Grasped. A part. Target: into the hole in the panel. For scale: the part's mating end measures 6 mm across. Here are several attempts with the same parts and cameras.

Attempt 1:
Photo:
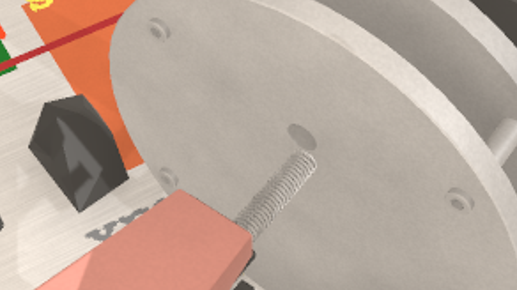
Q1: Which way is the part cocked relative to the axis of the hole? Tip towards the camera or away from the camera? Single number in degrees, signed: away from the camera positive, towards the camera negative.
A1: 0
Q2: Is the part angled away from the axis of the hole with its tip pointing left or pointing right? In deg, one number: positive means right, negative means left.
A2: 1
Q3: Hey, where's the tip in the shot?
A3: [305, 159]
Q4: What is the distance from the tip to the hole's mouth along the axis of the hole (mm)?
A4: 4.1 mm

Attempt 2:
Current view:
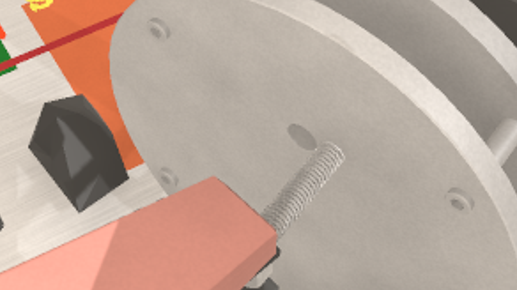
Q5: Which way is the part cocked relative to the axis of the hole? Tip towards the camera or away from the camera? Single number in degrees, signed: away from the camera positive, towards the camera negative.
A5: 0
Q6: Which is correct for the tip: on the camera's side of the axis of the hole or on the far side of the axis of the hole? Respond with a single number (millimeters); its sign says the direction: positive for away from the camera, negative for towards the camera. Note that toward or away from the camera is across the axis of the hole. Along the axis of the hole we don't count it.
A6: -4.5
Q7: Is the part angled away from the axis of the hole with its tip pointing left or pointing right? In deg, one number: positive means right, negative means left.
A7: 0
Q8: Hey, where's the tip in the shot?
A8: [332, 151]
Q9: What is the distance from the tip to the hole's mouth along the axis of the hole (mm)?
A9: 0.4 mm

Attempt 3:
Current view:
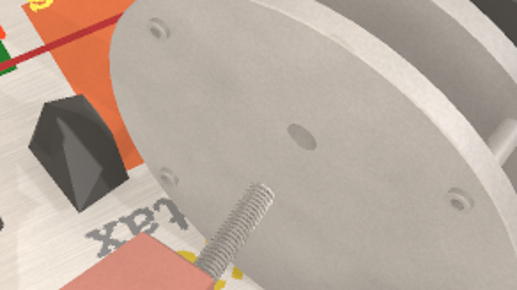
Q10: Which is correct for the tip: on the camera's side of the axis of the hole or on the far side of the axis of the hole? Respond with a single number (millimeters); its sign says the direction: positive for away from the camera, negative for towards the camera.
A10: 3.2
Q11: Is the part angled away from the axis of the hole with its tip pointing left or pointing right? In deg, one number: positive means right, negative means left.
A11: -4
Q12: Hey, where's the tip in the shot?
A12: [262, 191]
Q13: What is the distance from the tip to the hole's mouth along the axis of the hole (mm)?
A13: 13.7 mm

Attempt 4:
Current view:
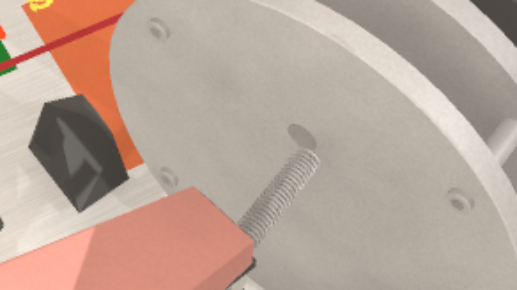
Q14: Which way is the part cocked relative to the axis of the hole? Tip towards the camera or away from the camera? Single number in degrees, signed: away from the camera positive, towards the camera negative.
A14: -4
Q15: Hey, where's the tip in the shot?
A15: [308, 156]
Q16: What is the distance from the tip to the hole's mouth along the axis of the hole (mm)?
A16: 2.5 mm

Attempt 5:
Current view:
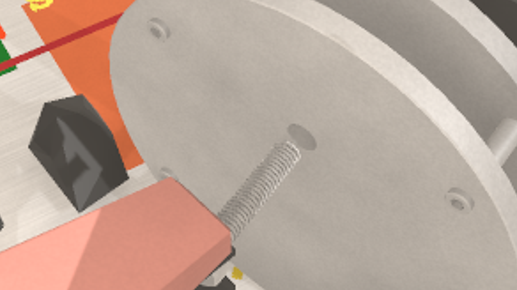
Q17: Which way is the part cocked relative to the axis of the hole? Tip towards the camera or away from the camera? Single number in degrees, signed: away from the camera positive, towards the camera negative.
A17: -1
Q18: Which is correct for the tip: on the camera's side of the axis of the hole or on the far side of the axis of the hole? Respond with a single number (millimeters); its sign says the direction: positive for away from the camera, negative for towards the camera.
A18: 1.7
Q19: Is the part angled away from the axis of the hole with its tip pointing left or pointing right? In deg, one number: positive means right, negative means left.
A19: -1
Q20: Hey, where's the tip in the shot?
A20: [289, 149]
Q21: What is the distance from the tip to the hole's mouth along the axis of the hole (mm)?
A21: 3.2 mm

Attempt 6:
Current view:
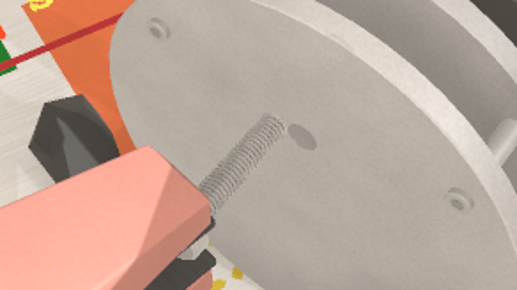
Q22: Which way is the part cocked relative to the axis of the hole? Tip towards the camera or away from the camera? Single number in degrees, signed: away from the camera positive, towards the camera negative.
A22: 0
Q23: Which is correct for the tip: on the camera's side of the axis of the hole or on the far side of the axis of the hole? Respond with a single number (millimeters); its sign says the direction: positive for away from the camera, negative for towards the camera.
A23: -9.2
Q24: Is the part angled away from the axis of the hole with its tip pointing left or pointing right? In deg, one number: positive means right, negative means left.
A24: 0
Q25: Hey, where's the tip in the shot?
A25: [275, 123]
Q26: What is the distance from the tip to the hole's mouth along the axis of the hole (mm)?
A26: 7.0 mm

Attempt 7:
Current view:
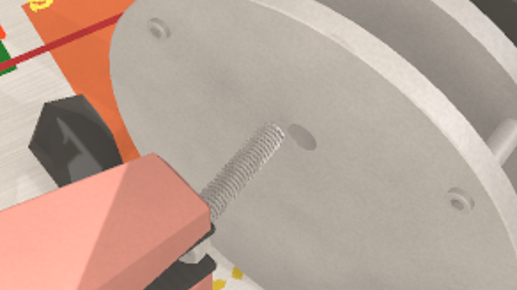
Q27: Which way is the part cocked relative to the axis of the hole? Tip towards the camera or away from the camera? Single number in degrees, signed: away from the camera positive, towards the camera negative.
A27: 0
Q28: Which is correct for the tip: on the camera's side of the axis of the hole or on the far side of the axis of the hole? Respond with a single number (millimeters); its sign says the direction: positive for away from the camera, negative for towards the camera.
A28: 2.2
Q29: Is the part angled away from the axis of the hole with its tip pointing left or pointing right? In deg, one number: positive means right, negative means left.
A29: 0
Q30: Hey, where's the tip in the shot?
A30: [273, 131]
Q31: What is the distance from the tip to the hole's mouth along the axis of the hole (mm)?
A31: 2.1 mm

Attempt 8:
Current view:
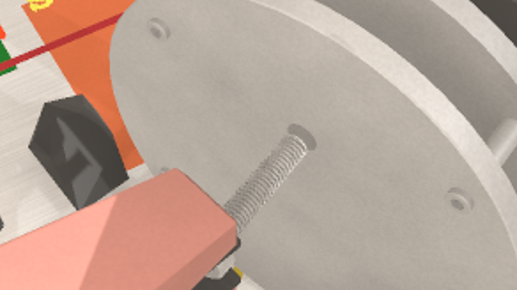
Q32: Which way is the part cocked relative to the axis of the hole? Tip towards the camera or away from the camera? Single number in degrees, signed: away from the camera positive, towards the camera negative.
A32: 0
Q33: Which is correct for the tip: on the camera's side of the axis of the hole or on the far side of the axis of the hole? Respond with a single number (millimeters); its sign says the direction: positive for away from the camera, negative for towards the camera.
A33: 0.0
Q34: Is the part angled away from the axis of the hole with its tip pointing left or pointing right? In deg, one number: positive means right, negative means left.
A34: 0
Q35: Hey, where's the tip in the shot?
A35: [296, 144]
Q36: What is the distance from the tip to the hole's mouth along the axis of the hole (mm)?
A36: 2.2 mm
